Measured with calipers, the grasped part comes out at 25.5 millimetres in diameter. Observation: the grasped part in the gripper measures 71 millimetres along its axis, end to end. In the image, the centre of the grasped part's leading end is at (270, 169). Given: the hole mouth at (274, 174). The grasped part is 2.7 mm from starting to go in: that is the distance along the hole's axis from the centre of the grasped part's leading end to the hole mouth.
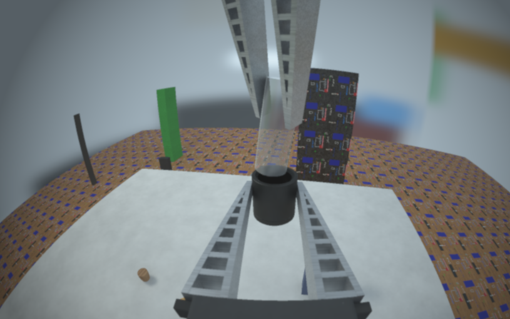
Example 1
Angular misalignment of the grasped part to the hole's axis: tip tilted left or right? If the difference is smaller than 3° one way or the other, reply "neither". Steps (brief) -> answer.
Tip at (270, 169)
50 mm back along its center line: (280, 108)
If it were straight, that would be at (271, 107)
The difference has a component of 8.9 px right
At about 1.4 px/mm, that's 8.9 / 1.4 = 6.4 mm
Its tail end leans asin(6.4 / 50) = 7° that way, so its tip points left
Answer: Left
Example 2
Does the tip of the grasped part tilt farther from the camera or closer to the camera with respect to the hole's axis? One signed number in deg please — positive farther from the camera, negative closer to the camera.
+2
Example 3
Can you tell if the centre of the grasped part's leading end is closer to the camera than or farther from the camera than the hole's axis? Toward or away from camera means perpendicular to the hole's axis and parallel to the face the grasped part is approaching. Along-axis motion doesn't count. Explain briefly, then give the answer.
Tip at (270, 169), hole at (274, 174)
Gap along the axis ≈ 2.7 mm
Pushed straight in, it lands at (270, 172)
Its miss has a component of 2.0 px farther from the camera
Scale that way ≈ 0.57 px/mm
Offset = 2.0 / 0.57 = 3.5 mm
Answer: Farther
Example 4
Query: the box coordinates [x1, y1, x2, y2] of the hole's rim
[257, 167, 291, 182]
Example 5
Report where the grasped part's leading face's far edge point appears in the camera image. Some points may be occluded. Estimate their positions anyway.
(270, 163)
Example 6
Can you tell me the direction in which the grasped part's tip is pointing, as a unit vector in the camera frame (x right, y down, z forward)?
[-0.15, 0.82, 0.55]
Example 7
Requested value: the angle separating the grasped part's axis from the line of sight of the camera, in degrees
62°
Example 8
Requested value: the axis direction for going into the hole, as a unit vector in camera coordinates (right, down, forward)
[-0.03, 0.85, 0.53]
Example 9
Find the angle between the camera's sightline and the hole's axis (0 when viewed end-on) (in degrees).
63°
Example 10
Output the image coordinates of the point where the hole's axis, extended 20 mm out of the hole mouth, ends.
(275, 150)
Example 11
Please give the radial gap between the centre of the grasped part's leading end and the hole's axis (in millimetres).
4.9 mm
